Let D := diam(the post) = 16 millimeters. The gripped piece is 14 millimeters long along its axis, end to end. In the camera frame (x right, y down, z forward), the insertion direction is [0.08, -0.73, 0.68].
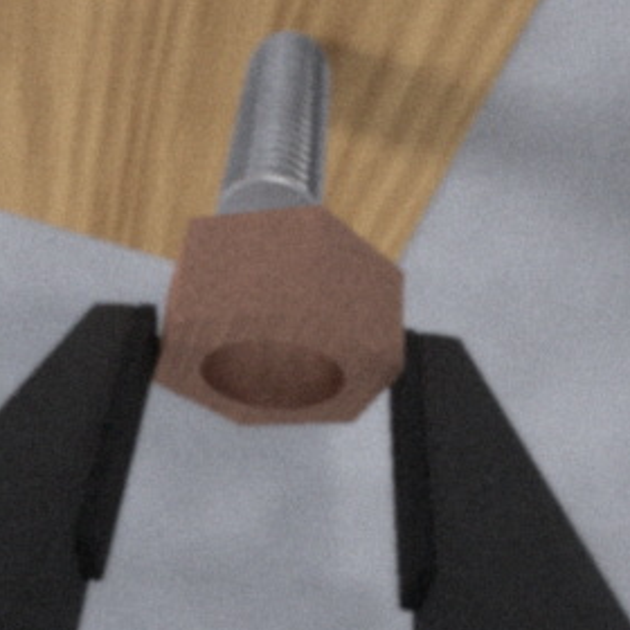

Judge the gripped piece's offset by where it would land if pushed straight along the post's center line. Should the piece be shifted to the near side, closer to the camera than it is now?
No
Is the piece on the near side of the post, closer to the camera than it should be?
Yes
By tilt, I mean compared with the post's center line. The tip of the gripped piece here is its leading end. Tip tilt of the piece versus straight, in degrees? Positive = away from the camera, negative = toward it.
-17°
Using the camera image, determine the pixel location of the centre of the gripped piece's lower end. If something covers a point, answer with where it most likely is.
(281, 279)
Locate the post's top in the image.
(267, 225)
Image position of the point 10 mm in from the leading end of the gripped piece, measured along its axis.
(274, 350)
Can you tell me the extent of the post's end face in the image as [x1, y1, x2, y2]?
[218, 180, 318, 266]
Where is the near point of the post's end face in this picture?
(272, 180)
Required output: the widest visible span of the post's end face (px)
101
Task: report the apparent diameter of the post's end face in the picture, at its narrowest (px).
86
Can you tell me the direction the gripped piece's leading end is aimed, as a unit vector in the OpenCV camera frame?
[0.09, -0.90, 0.43]
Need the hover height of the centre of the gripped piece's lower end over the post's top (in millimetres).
18.8
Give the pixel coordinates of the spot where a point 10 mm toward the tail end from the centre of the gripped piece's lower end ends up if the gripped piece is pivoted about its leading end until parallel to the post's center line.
(275, 333)
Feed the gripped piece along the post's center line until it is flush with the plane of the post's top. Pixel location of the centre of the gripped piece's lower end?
(290, 195)
